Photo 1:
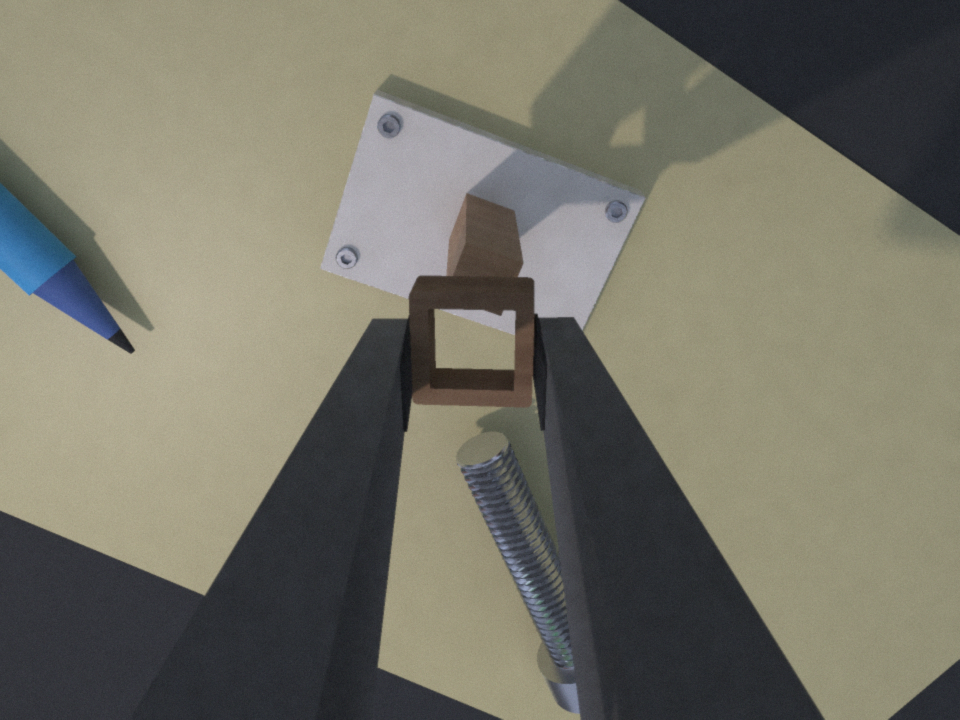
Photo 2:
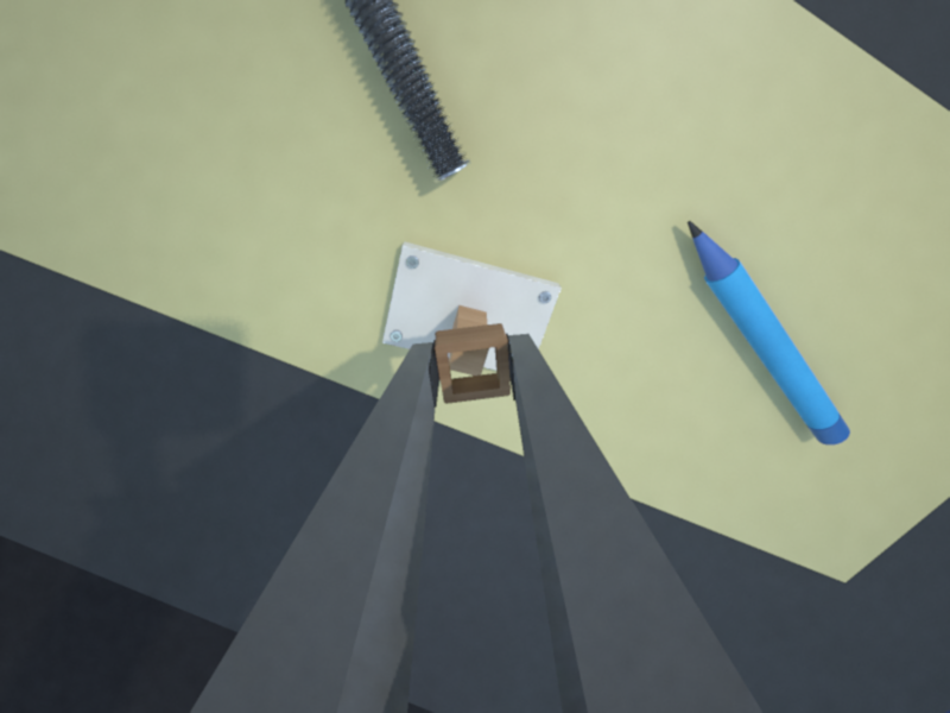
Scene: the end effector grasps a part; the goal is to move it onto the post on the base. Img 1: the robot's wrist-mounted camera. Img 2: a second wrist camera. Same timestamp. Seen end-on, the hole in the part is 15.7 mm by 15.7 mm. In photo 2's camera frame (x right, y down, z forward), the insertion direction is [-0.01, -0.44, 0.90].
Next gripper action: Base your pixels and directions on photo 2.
Tilt the part's rear end 5° left and 4° towards the camera, pivoting on its leading end. Twist it 21° clockwise, as seen from its rear end. Move the part 6.6 mm away from the camera. Then push it straight on.
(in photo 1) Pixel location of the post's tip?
(483, 280)
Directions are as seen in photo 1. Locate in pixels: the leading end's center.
(475, 331)
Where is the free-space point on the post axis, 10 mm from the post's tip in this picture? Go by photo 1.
(484, 299)
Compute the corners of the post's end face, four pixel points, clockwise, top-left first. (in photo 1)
(465, 242), (523, 263), (501, 316), (444, 296)
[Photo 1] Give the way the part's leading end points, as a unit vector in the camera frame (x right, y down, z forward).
[0.07, -0.37, 0.93]
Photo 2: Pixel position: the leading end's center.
(471, 356)
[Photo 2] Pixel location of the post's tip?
(468, 359)
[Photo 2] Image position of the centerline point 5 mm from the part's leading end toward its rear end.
(473, 363)
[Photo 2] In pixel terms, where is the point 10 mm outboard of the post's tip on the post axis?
(468, 371)
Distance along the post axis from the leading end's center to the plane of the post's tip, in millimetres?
11.0 mm
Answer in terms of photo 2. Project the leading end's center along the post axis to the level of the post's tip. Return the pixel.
(471, 342)
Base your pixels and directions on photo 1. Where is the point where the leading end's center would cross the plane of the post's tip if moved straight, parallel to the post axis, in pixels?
(475, 309)
